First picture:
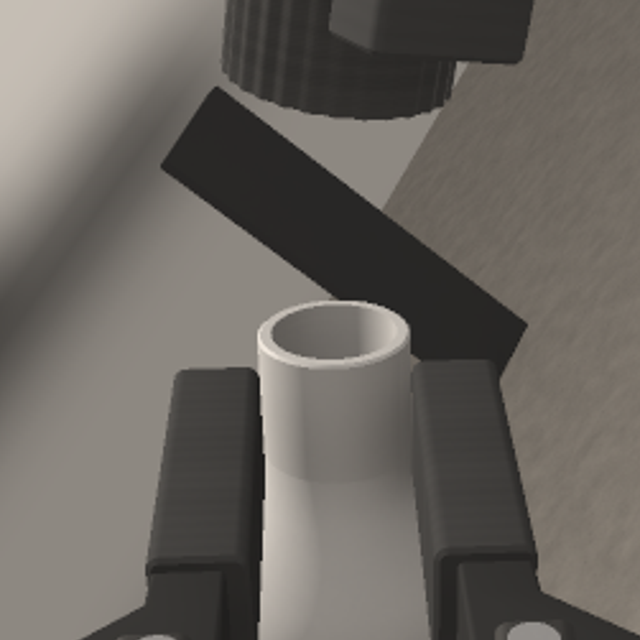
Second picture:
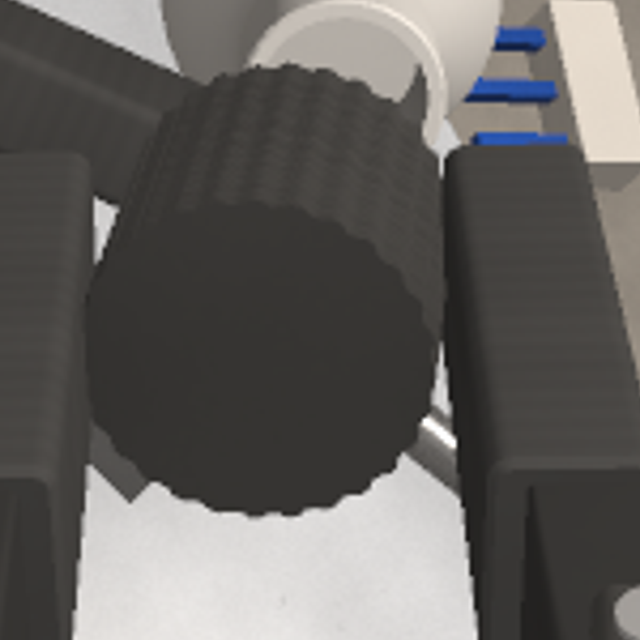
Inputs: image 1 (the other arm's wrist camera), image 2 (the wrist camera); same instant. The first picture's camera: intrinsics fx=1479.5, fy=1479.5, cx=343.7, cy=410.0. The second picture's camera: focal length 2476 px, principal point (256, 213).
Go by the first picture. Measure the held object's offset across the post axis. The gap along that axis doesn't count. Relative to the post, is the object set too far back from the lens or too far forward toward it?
Too far forward toward the lens, 4.8 mm.
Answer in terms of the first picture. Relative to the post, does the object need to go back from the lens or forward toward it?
Back from the lens, 4.8 mm.
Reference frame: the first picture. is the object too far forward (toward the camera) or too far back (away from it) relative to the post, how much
too far forward, 4.8 mm
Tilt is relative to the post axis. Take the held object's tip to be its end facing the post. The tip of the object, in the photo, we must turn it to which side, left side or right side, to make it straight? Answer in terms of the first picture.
right
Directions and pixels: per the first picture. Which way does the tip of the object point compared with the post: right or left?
Left
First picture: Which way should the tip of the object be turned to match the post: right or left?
Right
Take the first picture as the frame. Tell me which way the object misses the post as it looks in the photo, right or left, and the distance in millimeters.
Right, 1.2 millimeters
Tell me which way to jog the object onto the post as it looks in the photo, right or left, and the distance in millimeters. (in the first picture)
Left, 1.2 millimeters
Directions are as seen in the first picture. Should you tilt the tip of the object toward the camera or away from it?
toward
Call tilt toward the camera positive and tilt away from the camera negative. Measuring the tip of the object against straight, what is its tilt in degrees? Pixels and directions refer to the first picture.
-3°
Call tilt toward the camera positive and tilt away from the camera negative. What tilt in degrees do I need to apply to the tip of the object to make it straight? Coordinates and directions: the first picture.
+3°
